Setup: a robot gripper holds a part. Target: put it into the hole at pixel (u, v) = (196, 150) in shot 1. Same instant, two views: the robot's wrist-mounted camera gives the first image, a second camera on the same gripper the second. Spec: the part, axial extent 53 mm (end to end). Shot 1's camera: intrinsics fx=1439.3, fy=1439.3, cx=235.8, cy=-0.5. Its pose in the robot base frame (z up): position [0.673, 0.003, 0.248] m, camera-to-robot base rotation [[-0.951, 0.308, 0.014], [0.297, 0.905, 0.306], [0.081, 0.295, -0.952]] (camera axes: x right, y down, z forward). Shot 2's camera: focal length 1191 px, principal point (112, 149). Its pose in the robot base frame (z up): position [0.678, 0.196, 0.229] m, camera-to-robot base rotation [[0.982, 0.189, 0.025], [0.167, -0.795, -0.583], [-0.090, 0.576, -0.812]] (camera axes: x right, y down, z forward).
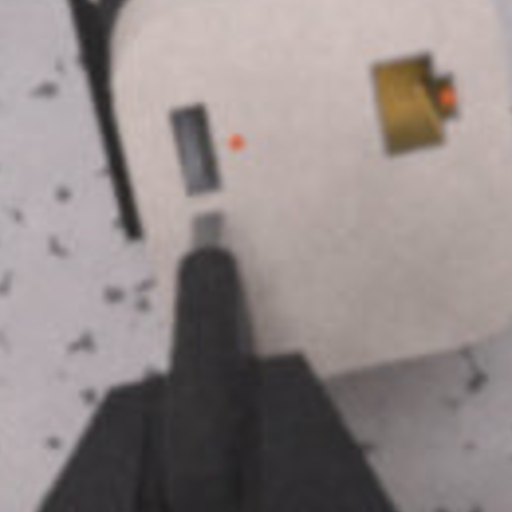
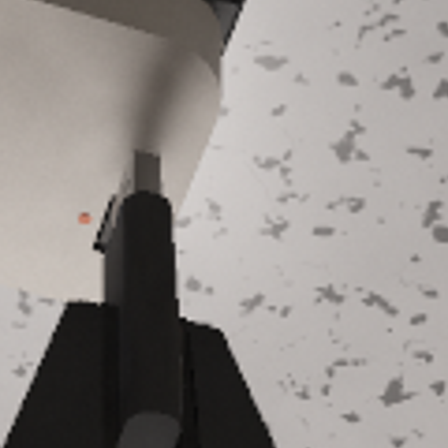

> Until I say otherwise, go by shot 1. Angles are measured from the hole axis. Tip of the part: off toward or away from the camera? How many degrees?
Toward, 2°
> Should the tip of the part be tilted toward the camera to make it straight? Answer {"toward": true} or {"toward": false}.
{"toward": false}
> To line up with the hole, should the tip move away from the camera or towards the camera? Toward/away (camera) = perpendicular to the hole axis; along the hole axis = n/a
Towards
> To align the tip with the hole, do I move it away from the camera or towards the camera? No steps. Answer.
Towards
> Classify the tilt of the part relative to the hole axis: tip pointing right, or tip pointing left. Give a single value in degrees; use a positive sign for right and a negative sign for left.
5
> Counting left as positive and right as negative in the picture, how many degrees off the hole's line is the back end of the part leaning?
5°
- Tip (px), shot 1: (218, 253)
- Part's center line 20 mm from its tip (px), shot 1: (216, 341)
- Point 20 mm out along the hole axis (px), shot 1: (205, 220)
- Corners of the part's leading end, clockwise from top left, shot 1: (190, 215), (225, 208), (245, 290), (211, 296)
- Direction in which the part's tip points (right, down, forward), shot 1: [0.00, -0.33, 0.94]
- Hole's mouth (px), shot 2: (115, 226)
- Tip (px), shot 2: (135, 182)
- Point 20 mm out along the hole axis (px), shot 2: (103, 311)
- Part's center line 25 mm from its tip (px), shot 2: (138, 293)
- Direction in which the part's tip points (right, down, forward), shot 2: [0.00, -0.58, 0.81]
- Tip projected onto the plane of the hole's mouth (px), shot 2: (137, 166)
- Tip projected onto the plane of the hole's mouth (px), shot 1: (216, 238)
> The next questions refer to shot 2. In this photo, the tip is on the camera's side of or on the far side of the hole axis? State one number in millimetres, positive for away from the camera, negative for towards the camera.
-12
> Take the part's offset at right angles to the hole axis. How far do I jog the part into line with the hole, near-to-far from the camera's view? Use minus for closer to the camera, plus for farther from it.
+12 mm
